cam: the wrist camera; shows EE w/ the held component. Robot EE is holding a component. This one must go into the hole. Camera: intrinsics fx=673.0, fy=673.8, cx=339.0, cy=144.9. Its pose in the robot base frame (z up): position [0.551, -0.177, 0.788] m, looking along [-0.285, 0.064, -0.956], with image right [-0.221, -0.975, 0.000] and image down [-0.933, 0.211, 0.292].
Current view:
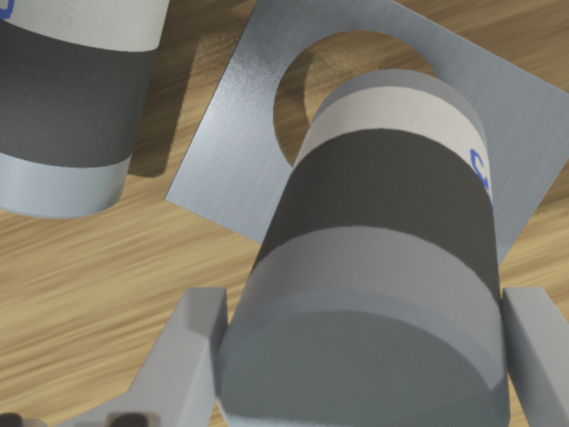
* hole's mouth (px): (359, 117)
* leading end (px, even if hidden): (396, 148)
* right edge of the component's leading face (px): (478, 140)
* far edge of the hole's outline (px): (374, 196)
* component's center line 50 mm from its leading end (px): (378, 268)
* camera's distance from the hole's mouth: 20.2 cm
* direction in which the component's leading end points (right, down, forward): [0.15, -0.48, 0.87]
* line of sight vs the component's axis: 29°
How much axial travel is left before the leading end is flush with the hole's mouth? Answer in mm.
Can't tell exactly when looking along the axis: roughly 9 to 30 mm. A look from the side would help.
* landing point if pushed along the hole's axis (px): (389, 124)
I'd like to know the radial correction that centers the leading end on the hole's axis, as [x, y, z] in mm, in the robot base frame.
[4.1, 8.5, 0.0]
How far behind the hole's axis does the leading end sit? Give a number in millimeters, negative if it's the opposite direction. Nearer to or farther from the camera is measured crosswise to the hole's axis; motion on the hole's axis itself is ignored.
4
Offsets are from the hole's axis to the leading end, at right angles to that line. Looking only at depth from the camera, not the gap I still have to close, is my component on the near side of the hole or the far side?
It's on the far side.
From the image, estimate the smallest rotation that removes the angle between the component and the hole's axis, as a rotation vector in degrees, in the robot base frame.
[11, 10, 0]
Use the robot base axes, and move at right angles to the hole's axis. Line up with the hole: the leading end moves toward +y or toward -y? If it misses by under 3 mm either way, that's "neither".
+y
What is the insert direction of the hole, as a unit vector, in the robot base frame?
[0.00, 0.00, -1.00]
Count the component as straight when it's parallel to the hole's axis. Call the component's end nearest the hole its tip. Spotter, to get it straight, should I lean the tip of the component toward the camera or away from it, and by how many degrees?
Away from the camera, 10°
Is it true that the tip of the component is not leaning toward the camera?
No
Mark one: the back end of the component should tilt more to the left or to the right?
right
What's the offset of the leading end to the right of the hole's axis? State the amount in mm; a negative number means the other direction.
9
